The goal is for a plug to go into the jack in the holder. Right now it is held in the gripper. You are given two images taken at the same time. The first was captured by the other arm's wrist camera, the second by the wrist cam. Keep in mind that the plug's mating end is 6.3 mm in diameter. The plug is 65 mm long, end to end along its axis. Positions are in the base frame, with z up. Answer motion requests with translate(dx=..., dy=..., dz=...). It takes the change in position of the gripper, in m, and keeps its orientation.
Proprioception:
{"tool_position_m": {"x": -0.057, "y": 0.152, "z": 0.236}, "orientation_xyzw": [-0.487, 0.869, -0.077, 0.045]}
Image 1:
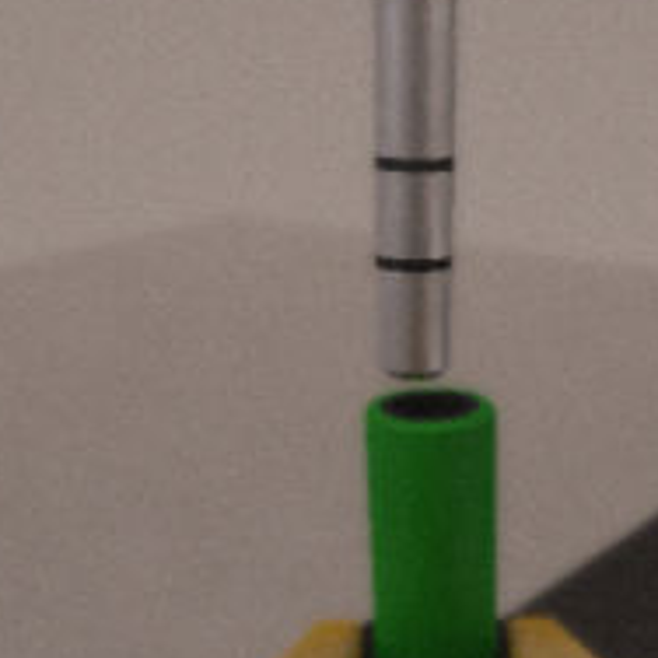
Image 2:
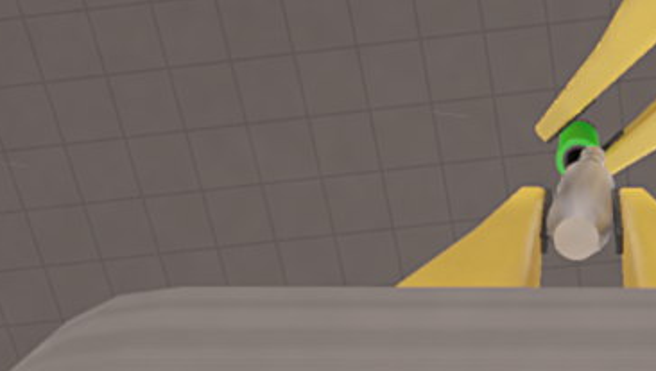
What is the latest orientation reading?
[-0.487, 0.869, -0.077, 0.045]
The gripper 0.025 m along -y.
translate(dx=0.000, dy=-0.025, dz=0.000)
